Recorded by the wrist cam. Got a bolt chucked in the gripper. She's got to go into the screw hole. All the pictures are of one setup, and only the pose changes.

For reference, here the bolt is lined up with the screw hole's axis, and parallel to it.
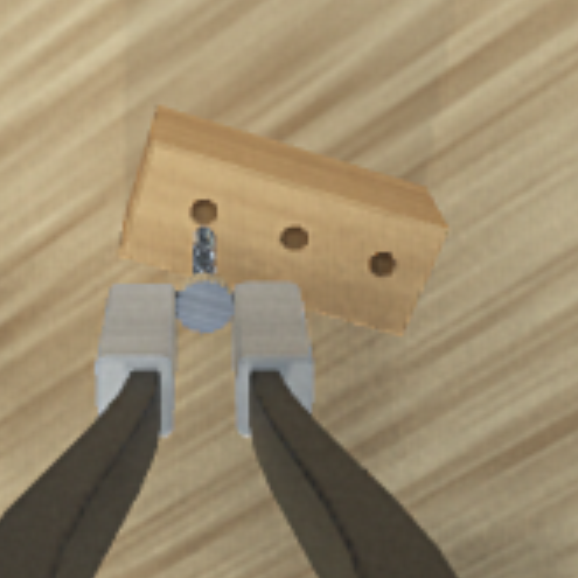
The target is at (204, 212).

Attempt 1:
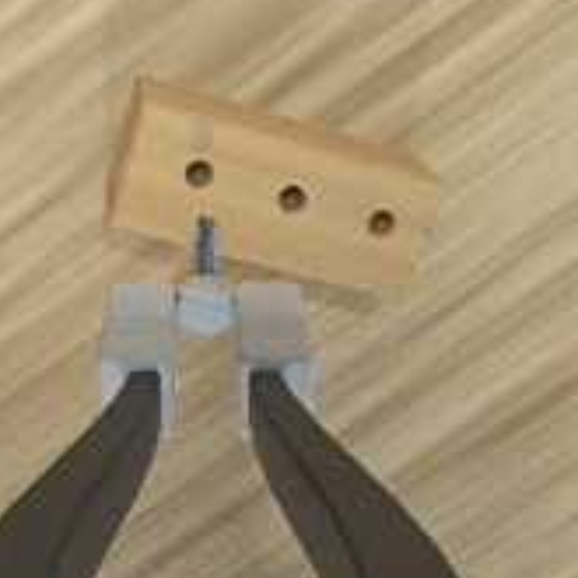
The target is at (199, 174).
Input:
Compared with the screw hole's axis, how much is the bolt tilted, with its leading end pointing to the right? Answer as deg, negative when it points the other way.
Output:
+9
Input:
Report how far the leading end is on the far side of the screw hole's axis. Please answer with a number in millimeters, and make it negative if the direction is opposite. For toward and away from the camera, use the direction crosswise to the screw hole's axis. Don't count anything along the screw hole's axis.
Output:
+5.5
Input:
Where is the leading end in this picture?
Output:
(205, 223)
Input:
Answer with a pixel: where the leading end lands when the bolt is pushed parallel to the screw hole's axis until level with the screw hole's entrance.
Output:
(201, 212)
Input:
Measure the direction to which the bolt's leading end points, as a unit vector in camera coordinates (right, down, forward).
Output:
[-0.01, -0.51, 0.86]
